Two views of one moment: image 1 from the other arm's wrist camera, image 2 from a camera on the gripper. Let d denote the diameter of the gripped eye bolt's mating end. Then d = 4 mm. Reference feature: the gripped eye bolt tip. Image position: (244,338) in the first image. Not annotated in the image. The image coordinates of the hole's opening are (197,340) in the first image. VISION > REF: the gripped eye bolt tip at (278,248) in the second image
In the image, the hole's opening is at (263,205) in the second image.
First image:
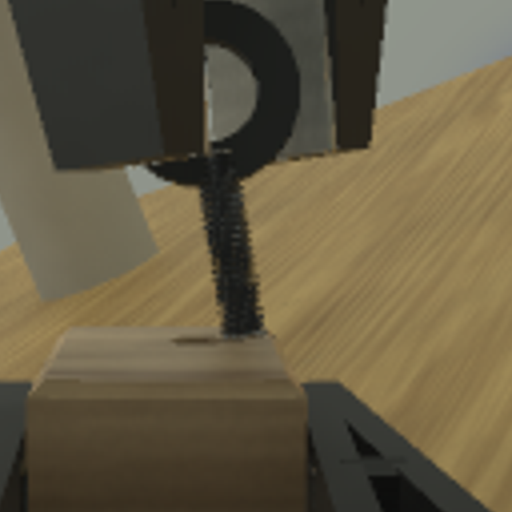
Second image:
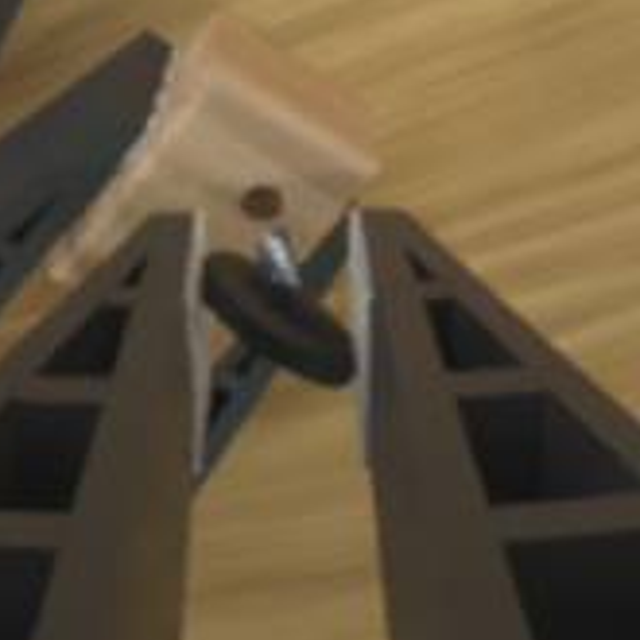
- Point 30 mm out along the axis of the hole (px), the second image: (263,386)
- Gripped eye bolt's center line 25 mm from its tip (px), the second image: (279,333)
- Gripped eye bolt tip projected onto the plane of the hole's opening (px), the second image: (278,245)
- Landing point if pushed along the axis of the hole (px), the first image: (244,345)
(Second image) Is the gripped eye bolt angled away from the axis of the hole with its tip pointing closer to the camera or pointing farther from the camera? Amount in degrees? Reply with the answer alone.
Farther, 15°
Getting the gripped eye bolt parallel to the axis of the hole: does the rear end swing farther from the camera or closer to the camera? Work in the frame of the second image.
Farther
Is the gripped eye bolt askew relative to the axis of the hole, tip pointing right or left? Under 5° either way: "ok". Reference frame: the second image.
ok
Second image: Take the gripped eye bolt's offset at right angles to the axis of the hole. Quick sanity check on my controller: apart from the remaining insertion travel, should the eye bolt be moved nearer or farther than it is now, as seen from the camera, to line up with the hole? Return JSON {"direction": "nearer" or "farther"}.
{"direction": "nearer"}
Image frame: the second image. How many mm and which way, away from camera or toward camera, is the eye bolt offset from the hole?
4.6 mm away from the camera.
